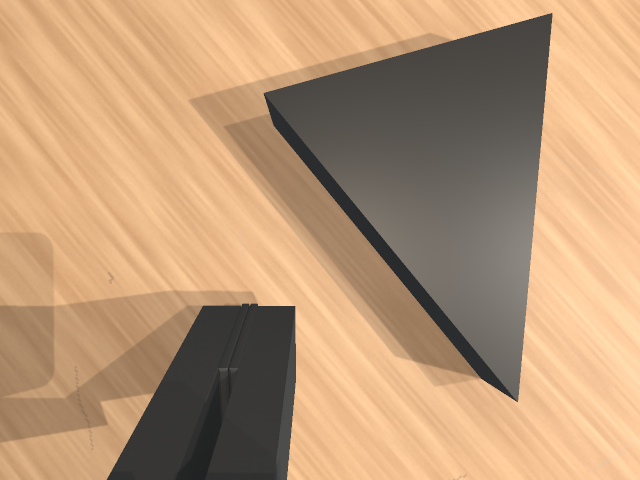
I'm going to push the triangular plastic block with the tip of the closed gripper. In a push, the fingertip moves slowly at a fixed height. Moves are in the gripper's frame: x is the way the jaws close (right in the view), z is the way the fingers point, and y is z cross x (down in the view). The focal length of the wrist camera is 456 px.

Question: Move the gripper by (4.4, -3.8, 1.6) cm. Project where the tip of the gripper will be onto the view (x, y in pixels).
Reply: (419, 185)

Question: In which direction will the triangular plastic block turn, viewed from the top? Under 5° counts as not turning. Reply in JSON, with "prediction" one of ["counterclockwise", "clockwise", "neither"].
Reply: {"prediction": "neither"}

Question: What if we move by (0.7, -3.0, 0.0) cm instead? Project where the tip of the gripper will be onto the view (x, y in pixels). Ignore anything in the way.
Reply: (277, 232)
